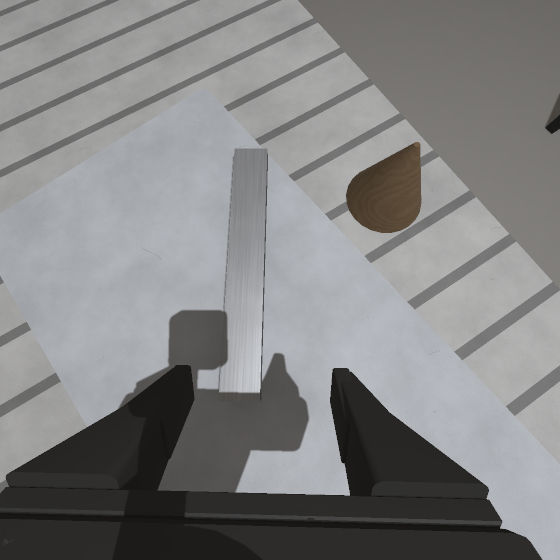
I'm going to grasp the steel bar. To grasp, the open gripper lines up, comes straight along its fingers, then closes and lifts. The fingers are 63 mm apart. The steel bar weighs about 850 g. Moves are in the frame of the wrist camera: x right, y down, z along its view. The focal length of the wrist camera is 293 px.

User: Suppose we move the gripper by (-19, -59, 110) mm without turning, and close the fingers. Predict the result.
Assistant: The fingers miss it, and close on air.
